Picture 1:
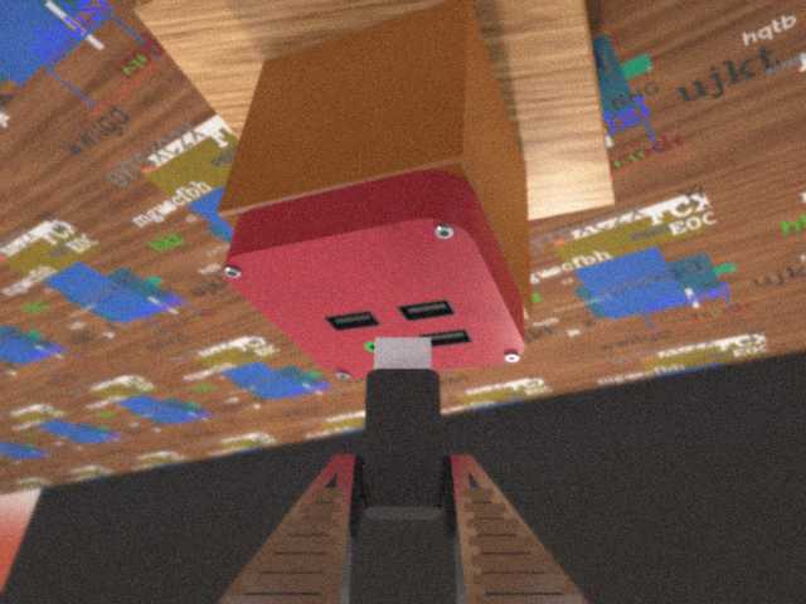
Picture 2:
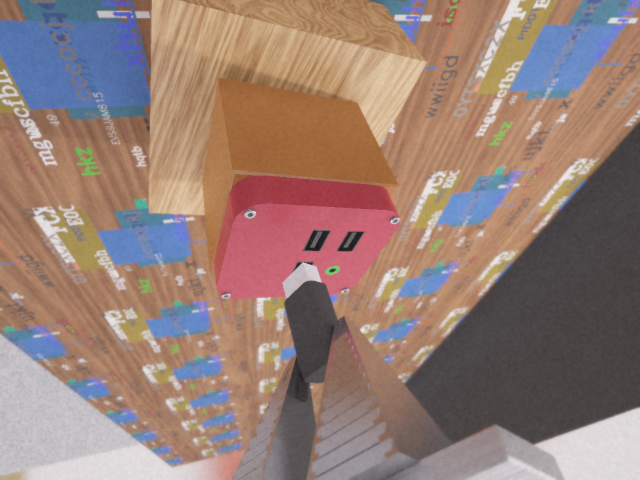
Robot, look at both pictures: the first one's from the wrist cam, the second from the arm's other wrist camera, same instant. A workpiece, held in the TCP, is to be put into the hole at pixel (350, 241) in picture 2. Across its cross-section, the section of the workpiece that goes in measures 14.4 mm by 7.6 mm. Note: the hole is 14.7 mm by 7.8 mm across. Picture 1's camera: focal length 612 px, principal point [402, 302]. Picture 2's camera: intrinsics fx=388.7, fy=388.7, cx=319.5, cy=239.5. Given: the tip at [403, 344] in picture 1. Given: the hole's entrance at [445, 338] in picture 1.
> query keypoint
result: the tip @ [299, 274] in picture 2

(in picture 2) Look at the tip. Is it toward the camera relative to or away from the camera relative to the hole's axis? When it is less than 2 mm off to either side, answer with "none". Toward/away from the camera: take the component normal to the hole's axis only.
toward

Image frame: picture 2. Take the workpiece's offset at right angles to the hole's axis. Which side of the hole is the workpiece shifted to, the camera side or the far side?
The camera side, 13.3 mm.

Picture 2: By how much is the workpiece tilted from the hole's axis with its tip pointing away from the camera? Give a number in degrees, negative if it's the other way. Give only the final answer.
4

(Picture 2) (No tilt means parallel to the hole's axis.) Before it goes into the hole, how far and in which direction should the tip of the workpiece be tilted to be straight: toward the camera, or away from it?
4° toward the camera

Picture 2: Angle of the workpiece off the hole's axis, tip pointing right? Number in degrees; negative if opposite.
-2

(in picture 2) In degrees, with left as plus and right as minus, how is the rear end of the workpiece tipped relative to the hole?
-2°

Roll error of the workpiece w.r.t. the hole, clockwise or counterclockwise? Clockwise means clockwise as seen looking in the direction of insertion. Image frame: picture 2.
clockwise

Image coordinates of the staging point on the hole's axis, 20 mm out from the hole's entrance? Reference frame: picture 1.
[443, 397]

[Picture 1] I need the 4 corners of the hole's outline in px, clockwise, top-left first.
[419, 335], [464, 329], [471, 341], [428, 346]

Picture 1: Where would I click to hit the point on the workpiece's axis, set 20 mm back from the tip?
[403, 414]

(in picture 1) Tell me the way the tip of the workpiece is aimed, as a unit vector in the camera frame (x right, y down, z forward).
[0.00, -0.83, 0.56]

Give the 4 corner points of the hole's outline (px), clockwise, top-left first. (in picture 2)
[348, 231], [363, 232], [351, 250], [337, 250]

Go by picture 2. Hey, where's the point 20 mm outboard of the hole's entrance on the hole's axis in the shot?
[362, 277]

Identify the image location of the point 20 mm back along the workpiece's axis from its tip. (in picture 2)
[310, 314]

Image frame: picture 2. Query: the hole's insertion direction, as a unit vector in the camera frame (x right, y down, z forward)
[-0.24, -0.79, 0.57]

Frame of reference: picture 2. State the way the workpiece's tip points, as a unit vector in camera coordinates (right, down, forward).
[-0.26, -0.73, 0.63]

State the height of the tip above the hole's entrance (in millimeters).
17.2

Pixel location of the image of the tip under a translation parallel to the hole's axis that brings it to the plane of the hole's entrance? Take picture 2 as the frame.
[291, 242]

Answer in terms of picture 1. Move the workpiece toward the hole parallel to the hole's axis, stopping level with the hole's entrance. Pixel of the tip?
[407, 289]

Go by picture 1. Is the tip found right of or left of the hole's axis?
left

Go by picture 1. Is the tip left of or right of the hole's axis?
left
